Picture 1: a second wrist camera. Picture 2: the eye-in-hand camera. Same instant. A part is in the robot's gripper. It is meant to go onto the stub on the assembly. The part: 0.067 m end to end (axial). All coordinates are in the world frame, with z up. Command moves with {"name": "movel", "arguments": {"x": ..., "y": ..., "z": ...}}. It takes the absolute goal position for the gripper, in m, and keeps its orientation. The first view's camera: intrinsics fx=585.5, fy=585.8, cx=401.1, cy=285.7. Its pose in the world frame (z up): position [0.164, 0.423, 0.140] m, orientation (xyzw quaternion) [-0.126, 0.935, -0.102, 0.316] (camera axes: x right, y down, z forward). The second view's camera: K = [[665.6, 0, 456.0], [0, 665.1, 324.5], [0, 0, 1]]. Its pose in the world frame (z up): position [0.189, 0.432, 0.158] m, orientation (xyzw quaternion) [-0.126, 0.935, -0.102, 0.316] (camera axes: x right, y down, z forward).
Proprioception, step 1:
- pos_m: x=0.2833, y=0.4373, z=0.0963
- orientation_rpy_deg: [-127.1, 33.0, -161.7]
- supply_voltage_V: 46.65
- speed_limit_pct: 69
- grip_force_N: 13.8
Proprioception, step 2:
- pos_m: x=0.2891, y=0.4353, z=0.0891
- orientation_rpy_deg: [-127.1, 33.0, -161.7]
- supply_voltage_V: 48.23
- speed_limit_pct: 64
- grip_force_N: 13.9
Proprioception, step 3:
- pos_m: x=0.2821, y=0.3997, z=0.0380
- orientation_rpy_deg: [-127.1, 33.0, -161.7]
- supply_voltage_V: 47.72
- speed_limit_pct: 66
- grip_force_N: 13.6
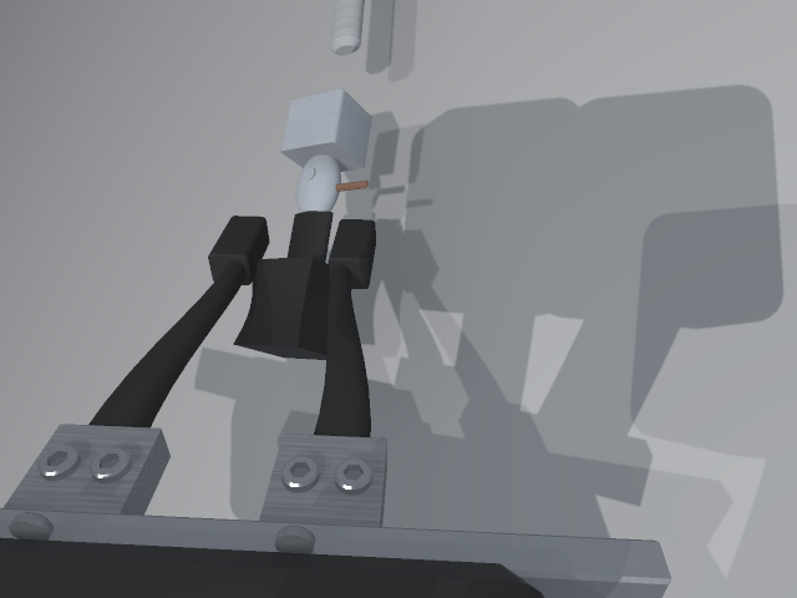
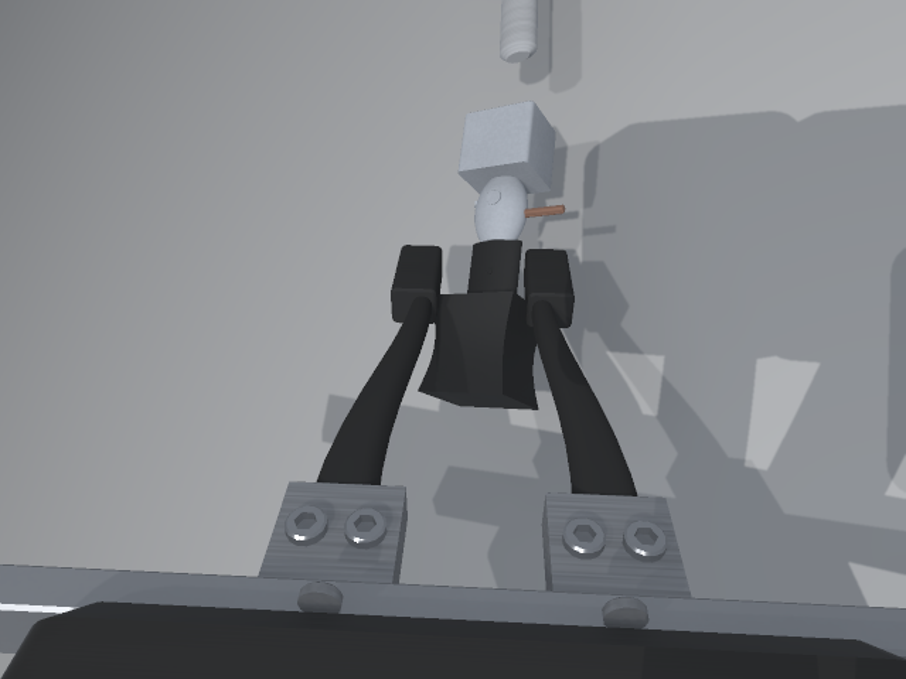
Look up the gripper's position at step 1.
x=0.2833, y=0.4373, z=0.0963
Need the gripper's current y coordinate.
0.3997 m
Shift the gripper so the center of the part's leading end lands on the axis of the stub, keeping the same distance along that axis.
{"name": "movel", "arguments": {"x": 0.2830, "y": 0.4000, "z": 0.0342}}
